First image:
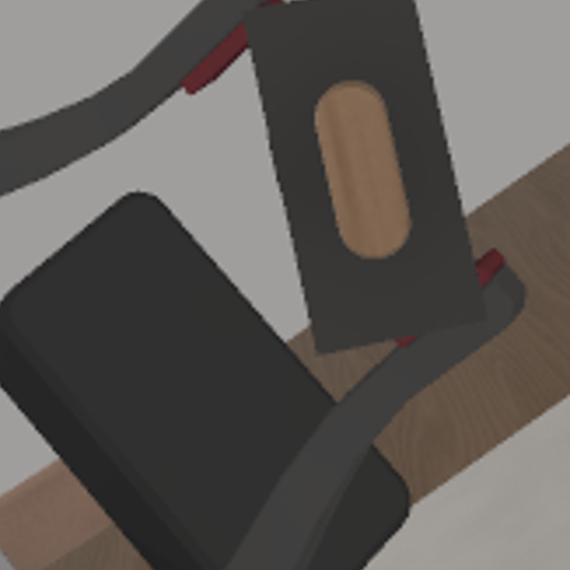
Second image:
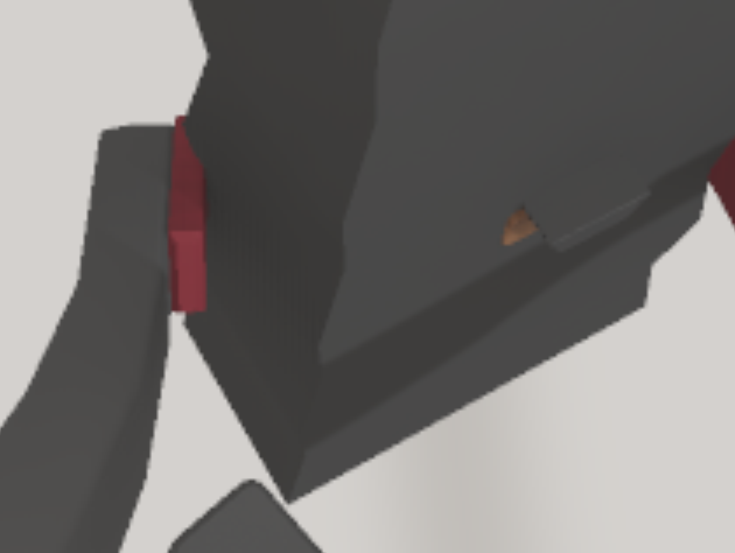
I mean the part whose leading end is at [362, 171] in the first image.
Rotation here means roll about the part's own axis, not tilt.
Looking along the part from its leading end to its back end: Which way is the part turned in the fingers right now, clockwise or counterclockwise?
Clockwise
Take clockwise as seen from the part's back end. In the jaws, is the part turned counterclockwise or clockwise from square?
Counterclockwise
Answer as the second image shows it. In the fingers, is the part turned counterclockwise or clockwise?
Counterclockwise
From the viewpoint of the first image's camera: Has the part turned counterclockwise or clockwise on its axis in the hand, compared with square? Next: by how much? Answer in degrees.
Clockwise, 28 degrees
